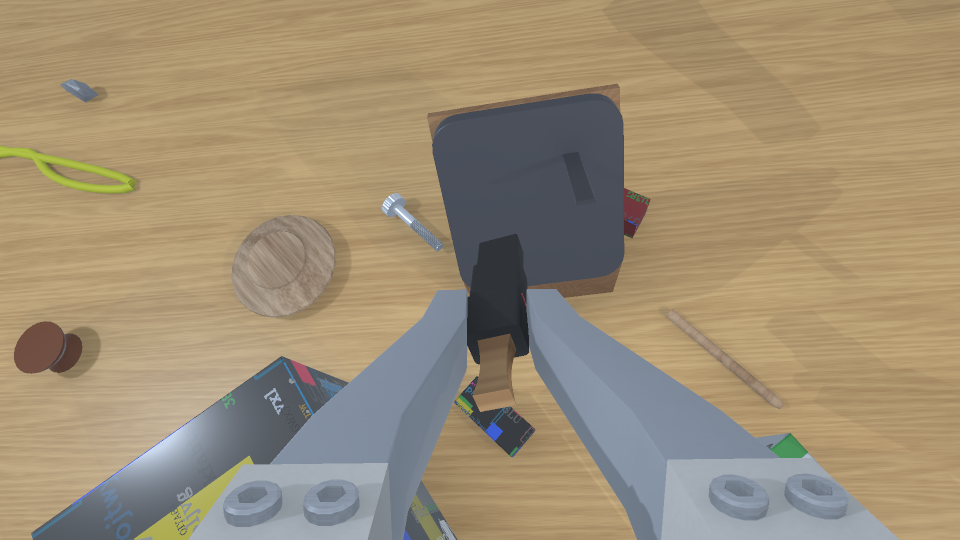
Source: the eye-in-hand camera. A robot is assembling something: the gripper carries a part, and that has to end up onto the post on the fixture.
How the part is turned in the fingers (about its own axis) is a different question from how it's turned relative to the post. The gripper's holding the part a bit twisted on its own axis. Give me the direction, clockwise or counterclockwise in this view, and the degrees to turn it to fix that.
Clockwise, 18°
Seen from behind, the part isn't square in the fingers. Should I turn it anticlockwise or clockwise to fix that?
clockwise
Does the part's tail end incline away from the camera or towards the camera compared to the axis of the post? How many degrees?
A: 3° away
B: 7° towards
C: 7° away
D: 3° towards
D
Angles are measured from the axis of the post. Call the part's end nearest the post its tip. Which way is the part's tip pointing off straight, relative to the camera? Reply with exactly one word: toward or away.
away
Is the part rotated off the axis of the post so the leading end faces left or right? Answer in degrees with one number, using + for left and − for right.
-3
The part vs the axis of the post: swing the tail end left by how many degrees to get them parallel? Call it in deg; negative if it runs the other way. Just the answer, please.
-3
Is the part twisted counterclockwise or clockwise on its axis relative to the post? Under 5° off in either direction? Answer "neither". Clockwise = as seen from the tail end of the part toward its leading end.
Counterclockwise
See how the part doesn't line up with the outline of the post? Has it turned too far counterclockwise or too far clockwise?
counterclockwise
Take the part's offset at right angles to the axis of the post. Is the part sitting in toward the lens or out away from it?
out
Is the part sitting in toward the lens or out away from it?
out
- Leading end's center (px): (501, 247)
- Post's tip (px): (586, 202)
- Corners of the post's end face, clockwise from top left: (576, 201), (595, 198), (596, 203), (576, 205)
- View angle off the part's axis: 31°
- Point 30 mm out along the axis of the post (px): (601, 251)
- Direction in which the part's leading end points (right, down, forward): [0.06, -0.55, 0.83]
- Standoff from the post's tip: 11.0 mm
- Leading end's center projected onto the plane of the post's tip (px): (500, 230)
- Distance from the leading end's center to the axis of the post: 30.9 mm
